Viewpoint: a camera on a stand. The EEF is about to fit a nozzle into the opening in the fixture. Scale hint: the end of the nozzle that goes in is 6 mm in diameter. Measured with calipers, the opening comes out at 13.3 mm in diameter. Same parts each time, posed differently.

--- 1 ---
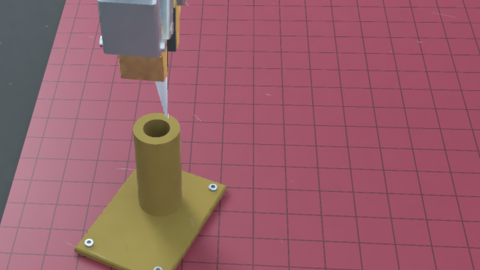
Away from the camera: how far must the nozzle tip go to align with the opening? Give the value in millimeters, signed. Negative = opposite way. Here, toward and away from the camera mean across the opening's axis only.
-1

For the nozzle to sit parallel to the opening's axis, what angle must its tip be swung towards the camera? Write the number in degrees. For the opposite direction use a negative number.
+22

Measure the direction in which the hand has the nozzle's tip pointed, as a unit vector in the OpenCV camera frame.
[0.12, 0.48, 0.87]

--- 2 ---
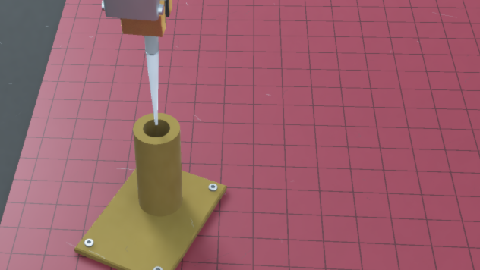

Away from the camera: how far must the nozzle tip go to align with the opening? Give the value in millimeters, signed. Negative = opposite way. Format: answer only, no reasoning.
0

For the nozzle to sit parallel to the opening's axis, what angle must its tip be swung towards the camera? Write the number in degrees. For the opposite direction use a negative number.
0

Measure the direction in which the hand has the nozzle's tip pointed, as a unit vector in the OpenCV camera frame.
[0.07, 0.78, 0.63]

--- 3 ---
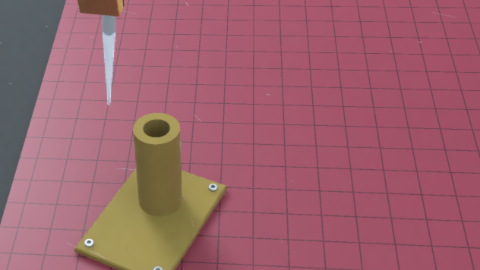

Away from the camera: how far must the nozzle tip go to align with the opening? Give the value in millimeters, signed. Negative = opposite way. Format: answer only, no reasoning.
-7

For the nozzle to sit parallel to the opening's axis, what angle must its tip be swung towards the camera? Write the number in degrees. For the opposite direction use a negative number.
+1

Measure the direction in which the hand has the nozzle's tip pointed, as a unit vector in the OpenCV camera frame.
[-0.01, 0.76, 0.64]

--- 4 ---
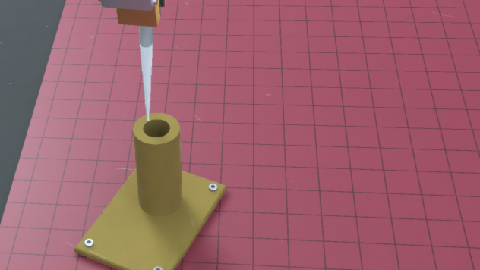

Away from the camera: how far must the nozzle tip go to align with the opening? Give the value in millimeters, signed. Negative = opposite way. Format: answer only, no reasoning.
-6

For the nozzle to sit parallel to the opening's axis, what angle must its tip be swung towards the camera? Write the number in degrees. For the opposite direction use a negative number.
-5

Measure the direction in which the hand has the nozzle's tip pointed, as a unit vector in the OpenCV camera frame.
[0.04, 0.83, 0.56]

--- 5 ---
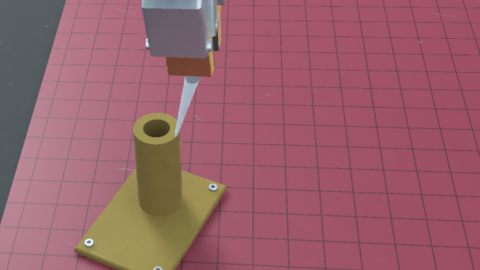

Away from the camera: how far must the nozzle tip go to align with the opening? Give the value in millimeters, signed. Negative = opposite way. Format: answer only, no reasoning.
+12

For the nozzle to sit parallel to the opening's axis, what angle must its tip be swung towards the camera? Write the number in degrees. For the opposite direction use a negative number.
+14

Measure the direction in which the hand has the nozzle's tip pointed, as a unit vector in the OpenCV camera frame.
[-0.11, 0.60, 0.79]

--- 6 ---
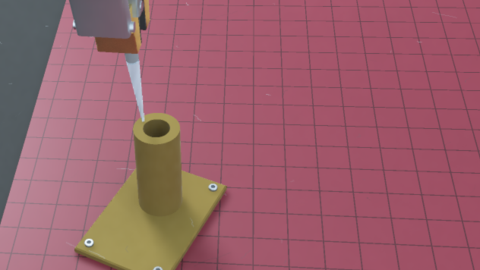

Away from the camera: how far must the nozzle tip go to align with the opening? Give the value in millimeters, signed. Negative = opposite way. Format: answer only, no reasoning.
-6

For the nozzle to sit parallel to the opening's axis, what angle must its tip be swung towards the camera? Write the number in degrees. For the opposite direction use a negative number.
+9

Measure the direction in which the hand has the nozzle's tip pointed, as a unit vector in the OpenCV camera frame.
[0.13, 0.66, 0.74]

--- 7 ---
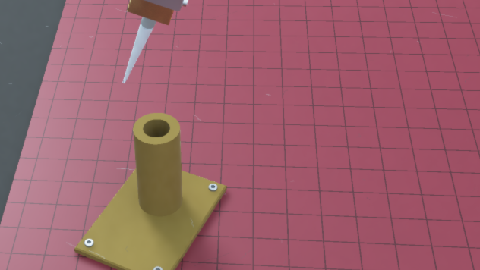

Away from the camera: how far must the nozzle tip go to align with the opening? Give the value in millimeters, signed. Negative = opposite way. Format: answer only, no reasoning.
-4

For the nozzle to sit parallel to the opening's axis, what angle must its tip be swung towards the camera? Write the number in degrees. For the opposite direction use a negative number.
+16

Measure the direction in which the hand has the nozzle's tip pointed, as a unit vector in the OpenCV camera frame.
[-0.22, 0.57, 0.79]

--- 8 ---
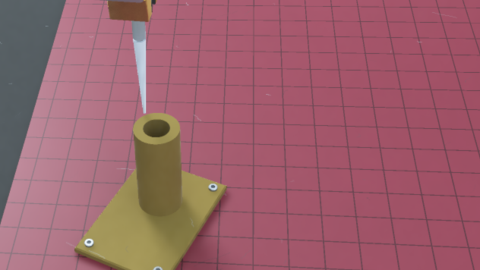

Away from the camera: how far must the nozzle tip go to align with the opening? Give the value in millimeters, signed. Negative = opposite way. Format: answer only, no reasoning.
-11

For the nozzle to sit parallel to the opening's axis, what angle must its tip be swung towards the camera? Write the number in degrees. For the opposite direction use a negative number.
-3

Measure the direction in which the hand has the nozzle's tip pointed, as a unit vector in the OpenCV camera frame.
[0.07, 0.80, 0.59]
